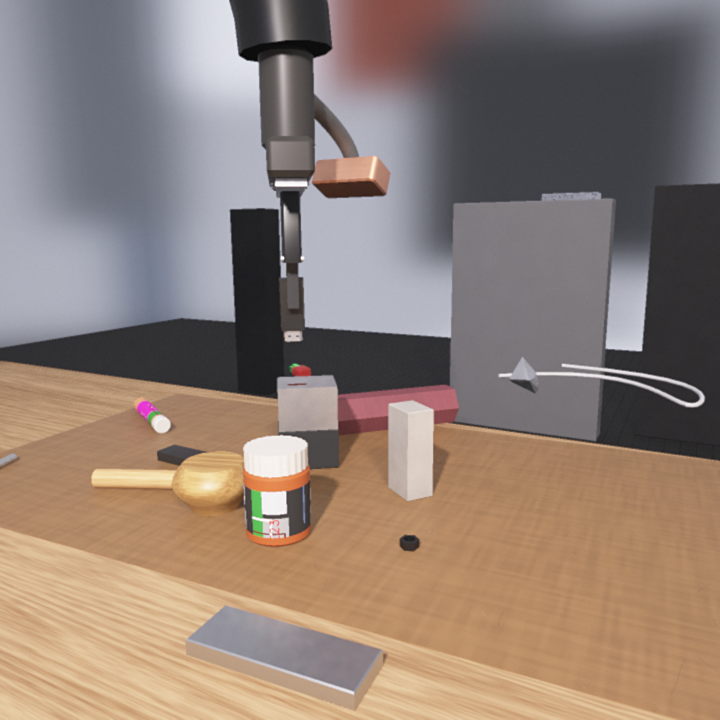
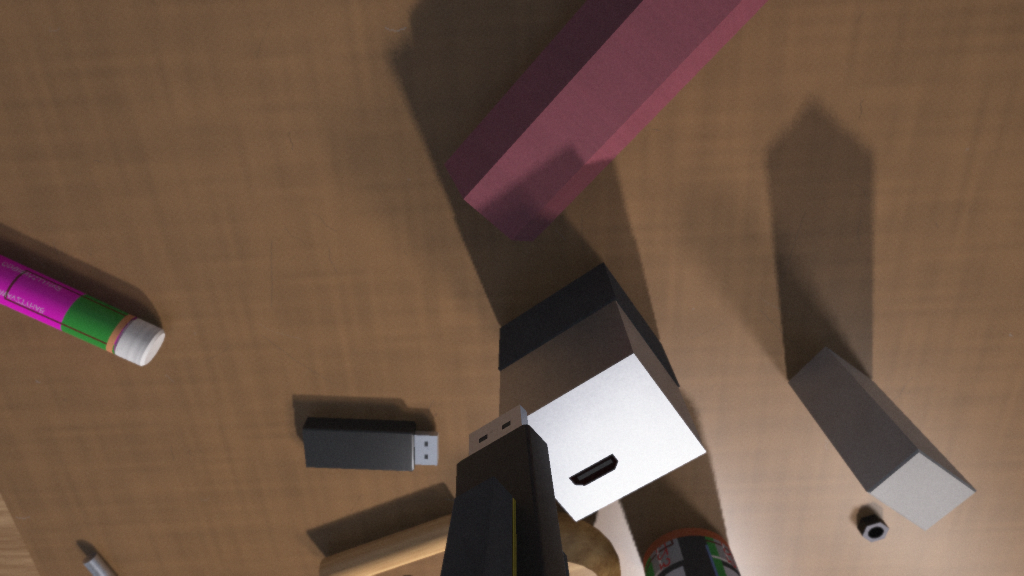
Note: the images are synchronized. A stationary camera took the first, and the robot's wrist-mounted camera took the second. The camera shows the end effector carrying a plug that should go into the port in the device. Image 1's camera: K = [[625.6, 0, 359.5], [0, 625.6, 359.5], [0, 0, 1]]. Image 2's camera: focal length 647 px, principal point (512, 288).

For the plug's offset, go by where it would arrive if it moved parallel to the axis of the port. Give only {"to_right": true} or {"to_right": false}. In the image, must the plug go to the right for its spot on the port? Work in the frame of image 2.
{"to_right": true}
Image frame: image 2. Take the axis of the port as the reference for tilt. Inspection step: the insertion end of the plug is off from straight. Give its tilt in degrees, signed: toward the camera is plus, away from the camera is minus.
5.6°
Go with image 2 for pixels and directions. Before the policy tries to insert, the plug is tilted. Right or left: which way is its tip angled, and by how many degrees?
Left, 2.6 degrees
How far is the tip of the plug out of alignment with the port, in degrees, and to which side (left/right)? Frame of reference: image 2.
2.6 degrees, left
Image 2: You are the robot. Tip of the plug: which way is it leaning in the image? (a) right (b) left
b
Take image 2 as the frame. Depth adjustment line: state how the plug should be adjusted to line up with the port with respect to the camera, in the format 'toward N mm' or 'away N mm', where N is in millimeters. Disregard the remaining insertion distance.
away 37 mm
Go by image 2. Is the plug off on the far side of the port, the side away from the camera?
No
